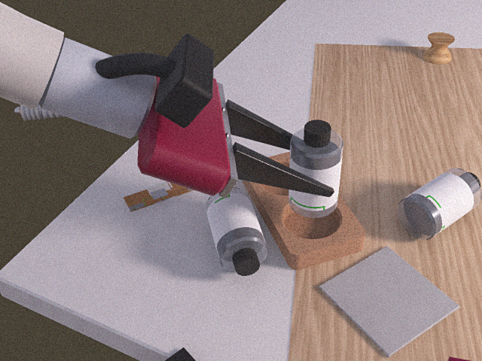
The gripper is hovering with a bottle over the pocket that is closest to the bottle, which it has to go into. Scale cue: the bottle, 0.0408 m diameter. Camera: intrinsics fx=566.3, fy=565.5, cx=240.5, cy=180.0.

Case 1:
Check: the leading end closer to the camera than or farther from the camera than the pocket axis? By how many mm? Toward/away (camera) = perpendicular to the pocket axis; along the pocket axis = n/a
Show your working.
Leading end at (312, 202), pocket at (311, 216)
Gap along the axis ≈ 20.1 mm
Pushed straight in, it lands at (311, 219)
Its miss has a component of 2.8 px closer to the camera
Scale that way ≈ 0.8 px/mm
Offset = 2.8 / 0.8 = 3.5 mm
Answer: 3.5 mm closer
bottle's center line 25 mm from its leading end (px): (314, 180)
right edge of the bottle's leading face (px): (334, 204)
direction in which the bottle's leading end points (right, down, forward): [0.03, 0.76, 0.65]
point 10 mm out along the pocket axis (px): (311, 208)
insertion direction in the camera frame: [0.04, 0.76, 0.65]
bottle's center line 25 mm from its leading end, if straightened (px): (314, 180)
